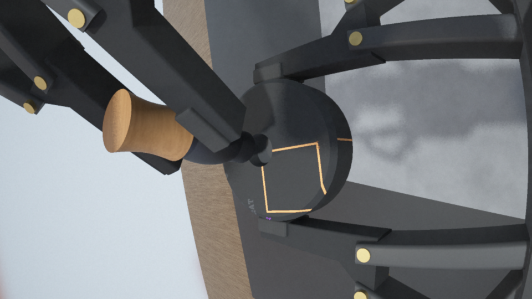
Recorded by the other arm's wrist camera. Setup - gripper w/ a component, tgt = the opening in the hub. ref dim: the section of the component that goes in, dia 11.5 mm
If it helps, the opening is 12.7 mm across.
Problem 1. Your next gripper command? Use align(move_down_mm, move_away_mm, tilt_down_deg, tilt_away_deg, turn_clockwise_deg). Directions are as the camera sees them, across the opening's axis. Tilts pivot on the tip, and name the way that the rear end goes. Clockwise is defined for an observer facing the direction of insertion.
align(1.1, -0.9, 7, 3, 0)
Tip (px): (243, 147)
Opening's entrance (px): (258, 150)
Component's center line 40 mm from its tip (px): (148, 127)
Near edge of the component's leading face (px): (255, 147)
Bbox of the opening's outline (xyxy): [246, 133, 272, 166]
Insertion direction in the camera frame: [0.62, -0.01, 0.79]
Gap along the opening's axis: 0.008 m
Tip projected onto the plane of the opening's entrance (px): (257, 147)
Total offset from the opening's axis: 0.001 m
